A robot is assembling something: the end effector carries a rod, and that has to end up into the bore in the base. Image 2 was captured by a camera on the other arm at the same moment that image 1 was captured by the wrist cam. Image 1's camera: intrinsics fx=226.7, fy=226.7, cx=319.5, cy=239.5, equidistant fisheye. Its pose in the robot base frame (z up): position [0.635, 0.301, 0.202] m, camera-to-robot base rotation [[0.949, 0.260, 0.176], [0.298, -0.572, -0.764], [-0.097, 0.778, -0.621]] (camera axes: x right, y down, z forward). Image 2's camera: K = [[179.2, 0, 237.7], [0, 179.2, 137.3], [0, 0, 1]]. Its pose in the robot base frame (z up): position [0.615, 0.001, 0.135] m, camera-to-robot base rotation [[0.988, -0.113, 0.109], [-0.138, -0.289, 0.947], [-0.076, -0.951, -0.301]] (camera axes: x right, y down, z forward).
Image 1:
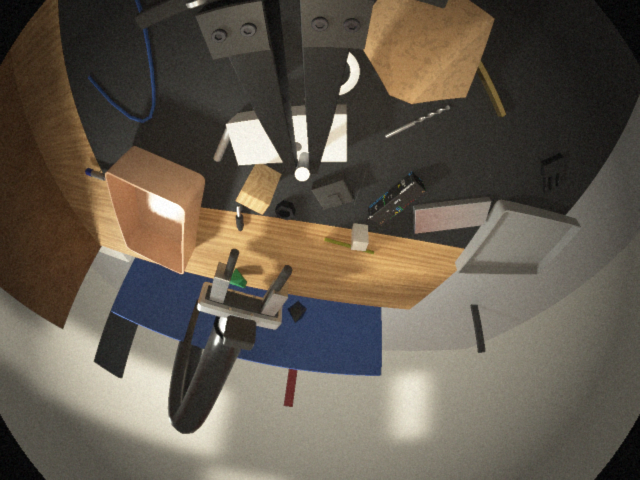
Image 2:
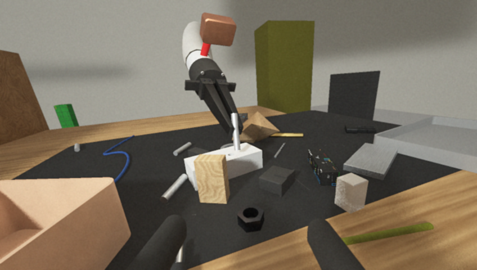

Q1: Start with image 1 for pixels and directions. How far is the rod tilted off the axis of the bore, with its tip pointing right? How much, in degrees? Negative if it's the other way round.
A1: -1

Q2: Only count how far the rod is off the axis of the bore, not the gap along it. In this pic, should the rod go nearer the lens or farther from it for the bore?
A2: Nearer

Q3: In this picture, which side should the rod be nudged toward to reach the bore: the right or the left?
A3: It should be nudged toward the left.

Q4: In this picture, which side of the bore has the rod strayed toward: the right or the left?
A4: It has strayed toward the right.

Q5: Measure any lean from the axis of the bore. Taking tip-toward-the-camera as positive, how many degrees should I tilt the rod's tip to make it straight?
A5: 19 degrees

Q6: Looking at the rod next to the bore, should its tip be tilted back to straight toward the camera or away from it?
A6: Its tip should be tilted back toward the camera.
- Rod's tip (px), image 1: (304, 157)
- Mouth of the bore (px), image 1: (296, 146)
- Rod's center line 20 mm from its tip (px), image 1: (303, 163)
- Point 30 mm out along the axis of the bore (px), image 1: (288, 167)
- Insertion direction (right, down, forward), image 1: [0.10, -0.78, 0.62]
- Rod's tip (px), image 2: (237, 150)
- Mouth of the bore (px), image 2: (231, 154)
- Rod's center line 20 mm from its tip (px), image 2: (236, 134)
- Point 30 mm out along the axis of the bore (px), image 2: (228, 131)
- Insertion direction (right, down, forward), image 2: [0.08, 0.95, 0.30]
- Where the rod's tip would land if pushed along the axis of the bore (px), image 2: (237, 154)
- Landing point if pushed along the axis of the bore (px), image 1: (305, 153)
